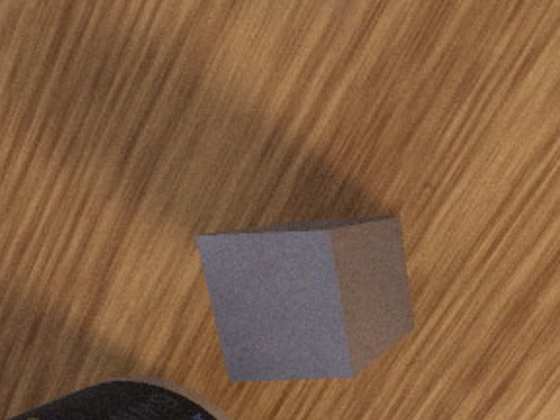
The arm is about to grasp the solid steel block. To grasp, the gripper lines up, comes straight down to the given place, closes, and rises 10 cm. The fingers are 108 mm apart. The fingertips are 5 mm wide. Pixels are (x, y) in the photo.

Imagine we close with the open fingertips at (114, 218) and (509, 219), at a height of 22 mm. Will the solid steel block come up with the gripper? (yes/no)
yes
